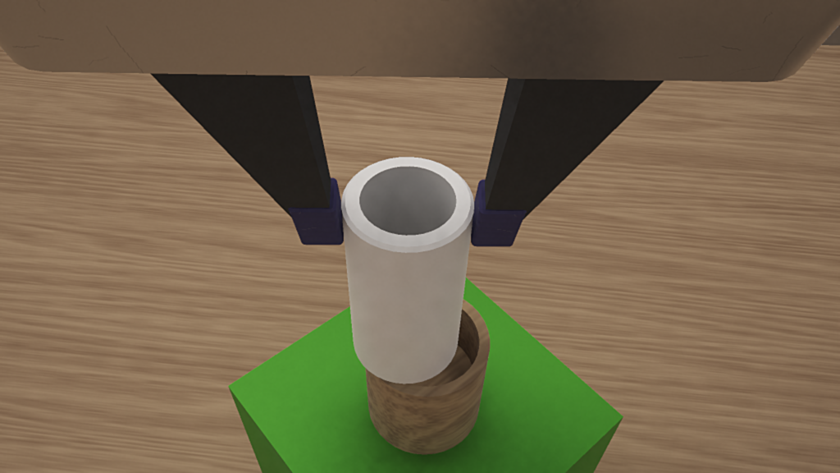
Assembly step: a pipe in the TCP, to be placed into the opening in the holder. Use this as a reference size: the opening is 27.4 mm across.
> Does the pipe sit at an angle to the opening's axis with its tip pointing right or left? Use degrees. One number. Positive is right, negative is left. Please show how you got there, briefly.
Tip at (405,337)
50 mm back along its center line: (407,201)
If it were straight, that would be at (406,201)
The difference has a component of 1.3 px right
At about 4.93 px/mm, that's 1.3 / 4.93 = 0.3 mm
Its back end leans asin(0.3 / 50) = 0° that way
Answer: 0
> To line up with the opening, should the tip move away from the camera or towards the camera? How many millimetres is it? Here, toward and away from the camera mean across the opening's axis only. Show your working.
Tip at (405,337), opening at (426,339)
Gap along the axis ≈ 1.1 mm
Pushed straight in, it lands at (405,339)
Its miss has a component of 0.6 px towards the camera
Scale that way ≈ 3.27 px/mm
Offset = 0.6 / 3.27 = 0.2 mm
Answer: away, 0.2 mm
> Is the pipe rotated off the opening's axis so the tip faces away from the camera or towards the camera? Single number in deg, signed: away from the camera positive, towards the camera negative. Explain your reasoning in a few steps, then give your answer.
Tip at (405,337)
50 mm back along its center line: (407,201)
If it were straight, that would be at (406,201)
The difference has a component of 0.3 px away from the camera
At about 3.53 px/mm, that's 0.3 / 3.53 = 0.1 mm
Its back end leans asin(0.1 / 50) = 0° that way
Answer: 0
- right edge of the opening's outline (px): (479,340)
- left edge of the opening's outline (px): (374,337)
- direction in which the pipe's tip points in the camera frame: [-0.03, 0.66, 0.75]
